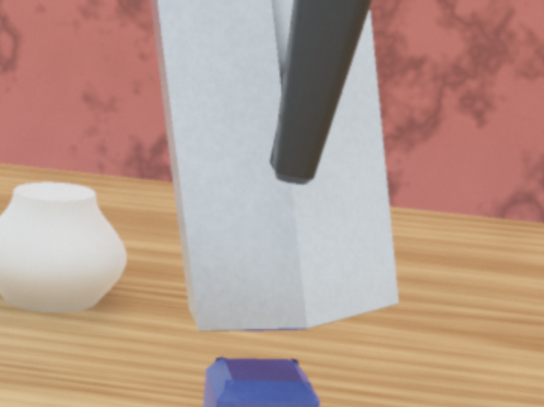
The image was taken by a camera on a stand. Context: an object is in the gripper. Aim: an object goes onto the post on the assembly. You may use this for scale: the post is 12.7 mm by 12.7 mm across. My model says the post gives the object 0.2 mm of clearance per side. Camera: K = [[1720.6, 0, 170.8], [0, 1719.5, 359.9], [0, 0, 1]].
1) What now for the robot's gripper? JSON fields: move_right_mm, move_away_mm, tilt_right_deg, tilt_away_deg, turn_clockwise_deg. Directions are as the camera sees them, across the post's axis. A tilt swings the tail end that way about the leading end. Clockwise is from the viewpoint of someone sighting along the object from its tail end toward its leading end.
{"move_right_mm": -2.8, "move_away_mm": -0.4, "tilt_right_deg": 11, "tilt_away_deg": -5, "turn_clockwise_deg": -2}

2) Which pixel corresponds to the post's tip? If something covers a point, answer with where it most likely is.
(262, 369)

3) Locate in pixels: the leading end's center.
(290, 308)

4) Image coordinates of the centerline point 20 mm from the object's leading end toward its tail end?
(272, 145)

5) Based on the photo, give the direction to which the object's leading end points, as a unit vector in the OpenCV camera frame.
[0.12, 0.97, 0.22]

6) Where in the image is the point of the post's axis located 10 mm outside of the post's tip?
(269, 291)

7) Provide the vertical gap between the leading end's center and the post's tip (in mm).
8.0

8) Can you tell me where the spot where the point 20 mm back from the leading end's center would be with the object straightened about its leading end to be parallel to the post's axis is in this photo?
(304, 146)

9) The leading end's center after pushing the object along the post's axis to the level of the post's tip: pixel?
(285, 370)

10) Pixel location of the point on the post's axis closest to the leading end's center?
(267, 307)
